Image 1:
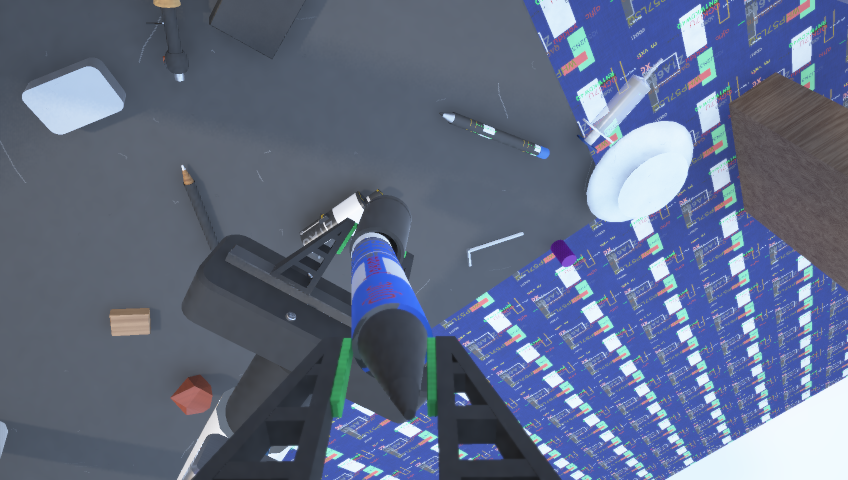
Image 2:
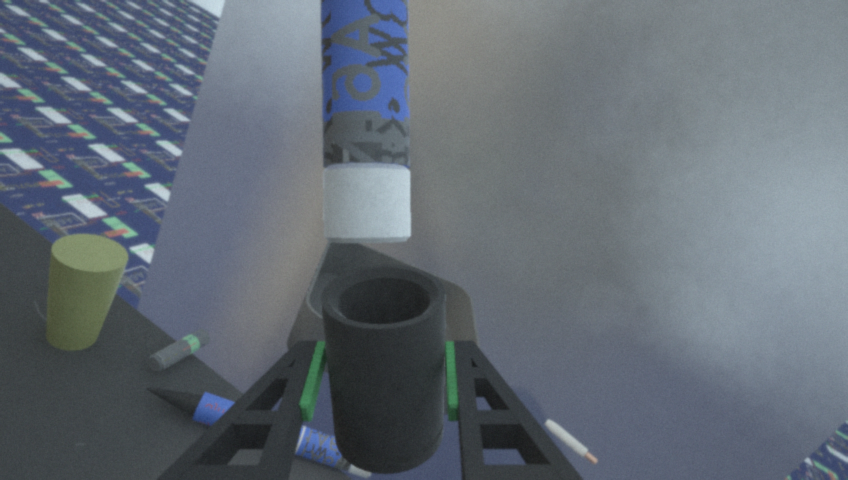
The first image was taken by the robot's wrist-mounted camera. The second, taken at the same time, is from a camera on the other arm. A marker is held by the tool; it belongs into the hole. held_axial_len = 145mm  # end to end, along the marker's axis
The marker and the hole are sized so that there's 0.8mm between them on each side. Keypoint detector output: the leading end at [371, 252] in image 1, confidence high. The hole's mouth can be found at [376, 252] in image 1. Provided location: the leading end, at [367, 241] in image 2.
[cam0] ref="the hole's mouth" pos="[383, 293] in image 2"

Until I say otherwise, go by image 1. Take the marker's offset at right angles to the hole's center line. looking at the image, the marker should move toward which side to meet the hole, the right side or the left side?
the right side
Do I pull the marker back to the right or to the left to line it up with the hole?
right
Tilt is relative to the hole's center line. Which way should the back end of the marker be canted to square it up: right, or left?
It should be canted left.
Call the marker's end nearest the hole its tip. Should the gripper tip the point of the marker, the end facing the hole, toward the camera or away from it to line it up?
Toward the camera
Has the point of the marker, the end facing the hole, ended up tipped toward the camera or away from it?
Away from it
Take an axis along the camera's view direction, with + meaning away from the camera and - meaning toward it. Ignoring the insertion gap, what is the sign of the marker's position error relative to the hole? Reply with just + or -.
-
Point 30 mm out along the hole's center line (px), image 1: [365, 289]
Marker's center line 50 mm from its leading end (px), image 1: [377, 277]
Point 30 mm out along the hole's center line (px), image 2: [377, 142]
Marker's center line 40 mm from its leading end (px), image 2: [365, 34]
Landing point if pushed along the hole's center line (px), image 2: [369, 282]
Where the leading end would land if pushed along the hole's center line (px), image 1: [375, 241]
